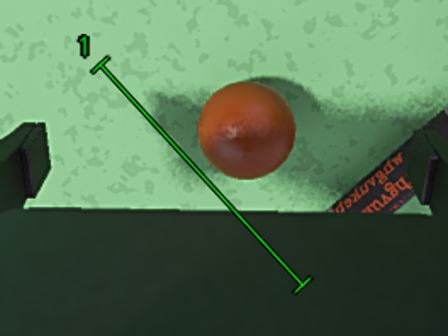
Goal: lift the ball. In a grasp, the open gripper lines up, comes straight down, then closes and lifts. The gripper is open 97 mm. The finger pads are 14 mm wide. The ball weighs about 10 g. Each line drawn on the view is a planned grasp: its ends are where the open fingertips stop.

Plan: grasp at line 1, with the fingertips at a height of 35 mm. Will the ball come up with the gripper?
No
